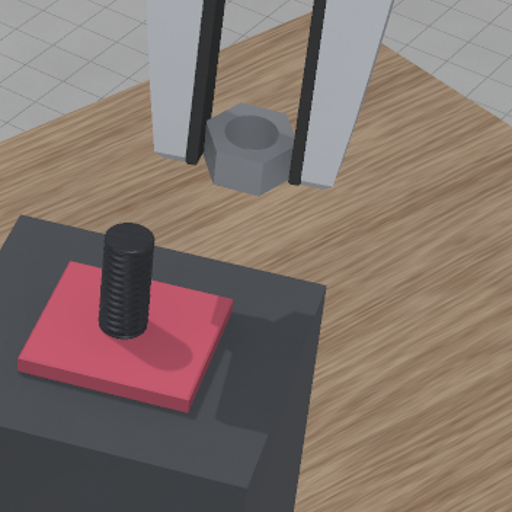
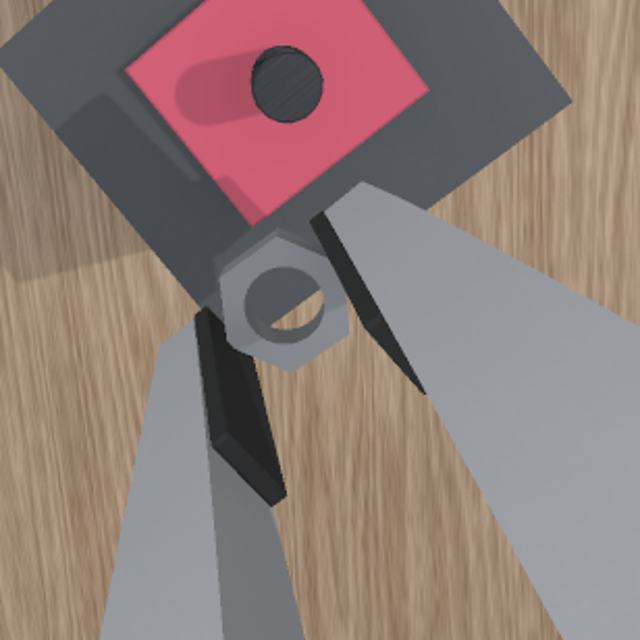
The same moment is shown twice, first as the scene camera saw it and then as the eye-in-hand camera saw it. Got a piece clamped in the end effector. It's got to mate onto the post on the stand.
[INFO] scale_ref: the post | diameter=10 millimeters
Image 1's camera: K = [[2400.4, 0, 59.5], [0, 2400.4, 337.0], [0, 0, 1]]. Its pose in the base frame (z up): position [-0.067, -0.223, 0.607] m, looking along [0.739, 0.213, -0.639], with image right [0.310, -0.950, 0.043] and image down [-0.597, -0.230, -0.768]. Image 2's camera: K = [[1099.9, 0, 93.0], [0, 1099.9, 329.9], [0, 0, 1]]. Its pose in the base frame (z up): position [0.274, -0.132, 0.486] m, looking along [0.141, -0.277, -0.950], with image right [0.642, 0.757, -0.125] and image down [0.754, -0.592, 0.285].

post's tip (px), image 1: [129, 236]
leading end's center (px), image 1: [247, 166]
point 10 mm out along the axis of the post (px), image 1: [132, 194]
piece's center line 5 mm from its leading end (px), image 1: [250, 146]
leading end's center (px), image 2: [285, 293]
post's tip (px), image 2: [288, 87]
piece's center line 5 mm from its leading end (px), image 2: [284, 300]
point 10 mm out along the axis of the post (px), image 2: [291, 93]
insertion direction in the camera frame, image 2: [0.13, -0.28, 0.95]
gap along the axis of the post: 6.8 mm
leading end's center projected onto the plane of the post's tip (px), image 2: [283, 281]
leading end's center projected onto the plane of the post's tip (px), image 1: [244, 194]

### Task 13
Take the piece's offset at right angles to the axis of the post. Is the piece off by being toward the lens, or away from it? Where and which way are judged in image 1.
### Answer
Away from the lens, 17.2 mm.

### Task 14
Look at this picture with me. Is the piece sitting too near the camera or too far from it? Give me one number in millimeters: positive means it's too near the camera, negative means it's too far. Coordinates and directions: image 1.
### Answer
-17.2 mm

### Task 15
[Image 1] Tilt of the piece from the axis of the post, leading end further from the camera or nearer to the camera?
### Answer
further

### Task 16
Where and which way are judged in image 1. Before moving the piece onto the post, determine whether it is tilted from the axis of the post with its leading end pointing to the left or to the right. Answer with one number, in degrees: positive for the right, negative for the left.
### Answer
0.1

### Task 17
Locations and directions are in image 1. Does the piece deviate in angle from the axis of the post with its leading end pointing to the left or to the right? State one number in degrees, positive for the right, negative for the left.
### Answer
0.1
